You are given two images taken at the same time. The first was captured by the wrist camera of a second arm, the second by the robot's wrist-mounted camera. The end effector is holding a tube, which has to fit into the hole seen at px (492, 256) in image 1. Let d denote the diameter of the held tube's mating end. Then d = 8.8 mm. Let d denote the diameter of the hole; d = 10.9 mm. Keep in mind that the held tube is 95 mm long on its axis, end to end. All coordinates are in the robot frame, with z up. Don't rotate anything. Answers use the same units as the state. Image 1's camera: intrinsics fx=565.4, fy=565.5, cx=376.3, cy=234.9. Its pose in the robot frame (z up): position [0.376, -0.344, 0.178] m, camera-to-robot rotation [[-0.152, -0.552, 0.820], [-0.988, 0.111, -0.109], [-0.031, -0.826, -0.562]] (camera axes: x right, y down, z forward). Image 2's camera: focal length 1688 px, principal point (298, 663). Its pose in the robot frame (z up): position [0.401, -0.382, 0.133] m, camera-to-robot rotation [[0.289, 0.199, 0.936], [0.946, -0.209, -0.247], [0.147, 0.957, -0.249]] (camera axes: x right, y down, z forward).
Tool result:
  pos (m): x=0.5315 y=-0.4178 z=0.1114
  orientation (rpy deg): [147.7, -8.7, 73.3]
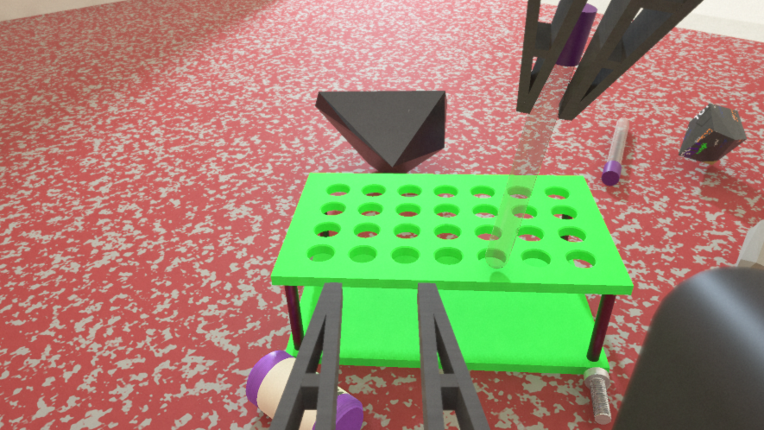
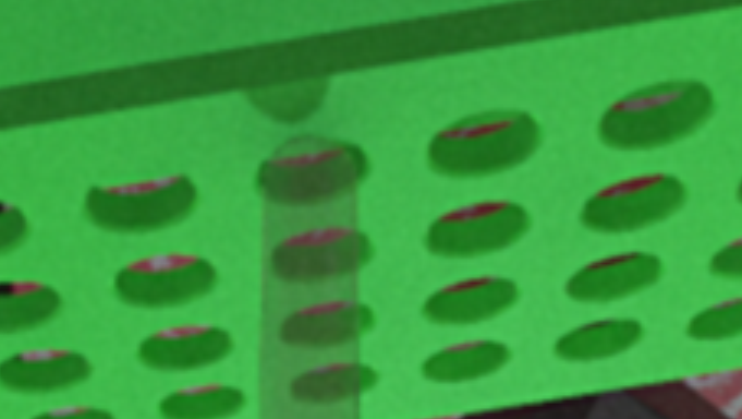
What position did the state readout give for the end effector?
x=0.5315 y=-0.4178 z=0.1114

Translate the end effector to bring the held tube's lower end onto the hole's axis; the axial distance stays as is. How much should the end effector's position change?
x=0.0071 y=-0.0017 z=0.0000

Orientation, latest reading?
[147.7, -8.7, 73.3]
